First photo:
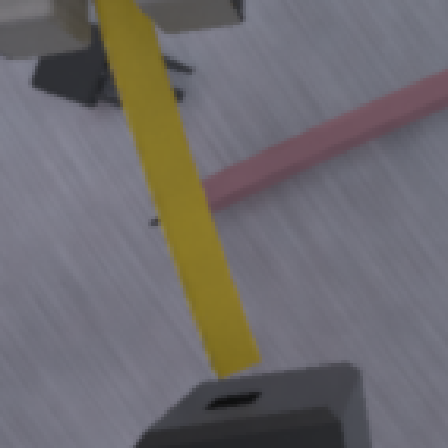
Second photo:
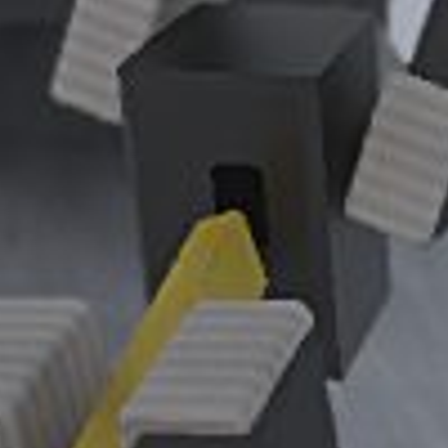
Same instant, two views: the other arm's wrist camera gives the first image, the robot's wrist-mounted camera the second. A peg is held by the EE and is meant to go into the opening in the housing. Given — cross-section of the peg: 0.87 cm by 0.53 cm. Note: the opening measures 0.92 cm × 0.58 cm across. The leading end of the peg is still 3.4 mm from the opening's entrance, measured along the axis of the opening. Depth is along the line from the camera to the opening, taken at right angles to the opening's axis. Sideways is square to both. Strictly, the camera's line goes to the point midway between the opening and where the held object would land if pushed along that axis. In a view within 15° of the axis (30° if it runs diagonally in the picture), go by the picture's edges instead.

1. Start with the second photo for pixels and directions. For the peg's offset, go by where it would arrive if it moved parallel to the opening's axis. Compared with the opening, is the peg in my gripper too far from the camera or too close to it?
It's too far from the camera.

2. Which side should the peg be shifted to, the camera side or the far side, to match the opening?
The camera side, 3.2 mm.

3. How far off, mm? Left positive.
-2.4 mm

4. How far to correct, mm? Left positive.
2.4 mm

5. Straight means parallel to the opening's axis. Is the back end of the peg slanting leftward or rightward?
It slants rightward.

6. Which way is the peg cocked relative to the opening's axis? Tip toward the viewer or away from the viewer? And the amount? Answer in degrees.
away, 12°

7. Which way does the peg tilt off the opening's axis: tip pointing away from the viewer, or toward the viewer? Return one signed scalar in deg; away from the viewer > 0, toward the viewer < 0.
12

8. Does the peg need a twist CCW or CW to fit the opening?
It needs a 16° twist CW.

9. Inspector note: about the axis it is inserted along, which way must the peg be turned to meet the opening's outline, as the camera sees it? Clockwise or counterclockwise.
clockwise
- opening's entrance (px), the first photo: (233, 400)
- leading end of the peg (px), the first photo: (235, 364)
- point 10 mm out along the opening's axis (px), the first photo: (219, 309)
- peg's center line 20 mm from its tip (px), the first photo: (177, 195)
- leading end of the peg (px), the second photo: (231, 255)
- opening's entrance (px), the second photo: (240, 205)
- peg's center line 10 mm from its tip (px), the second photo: (214, 291)
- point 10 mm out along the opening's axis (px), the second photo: (206, 248)
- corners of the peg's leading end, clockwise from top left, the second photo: (192, 223), (241, 208), (269, 287), (221, 301)
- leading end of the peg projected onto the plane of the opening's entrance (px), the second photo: (242, 240)
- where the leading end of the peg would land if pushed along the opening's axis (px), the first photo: (240, 394)

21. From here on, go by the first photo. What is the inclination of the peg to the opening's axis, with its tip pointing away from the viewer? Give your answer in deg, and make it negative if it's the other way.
5

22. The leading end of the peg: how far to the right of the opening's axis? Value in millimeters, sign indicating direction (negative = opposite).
0.9

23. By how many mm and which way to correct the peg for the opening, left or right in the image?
0.9 mm left

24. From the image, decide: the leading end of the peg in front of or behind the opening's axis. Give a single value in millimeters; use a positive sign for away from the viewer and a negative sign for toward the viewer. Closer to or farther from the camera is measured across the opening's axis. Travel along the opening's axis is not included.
3.9

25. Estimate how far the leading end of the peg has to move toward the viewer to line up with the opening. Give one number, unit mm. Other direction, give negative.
3.9
